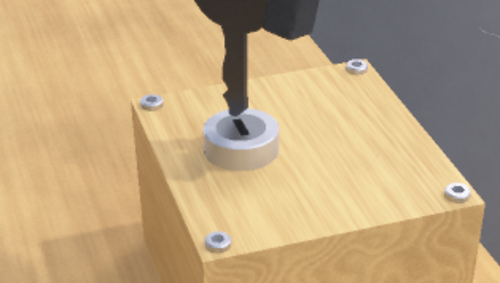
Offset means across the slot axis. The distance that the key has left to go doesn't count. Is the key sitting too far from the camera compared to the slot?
Yes

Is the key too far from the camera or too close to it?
Too far from the camera, by 4.3 mm.

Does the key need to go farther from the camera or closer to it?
Closer to the camera, by 4.3 mm.

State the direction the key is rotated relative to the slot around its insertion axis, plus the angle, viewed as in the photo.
counterclockwise, 37°

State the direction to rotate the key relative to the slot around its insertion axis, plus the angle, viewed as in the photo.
clockwise, 37°

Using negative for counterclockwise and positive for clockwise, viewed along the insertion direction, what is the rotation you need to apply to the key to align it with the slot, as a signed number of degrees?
+37°

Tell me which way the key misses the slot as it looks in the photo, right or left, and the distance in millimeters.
Left, 1.8 millimeters
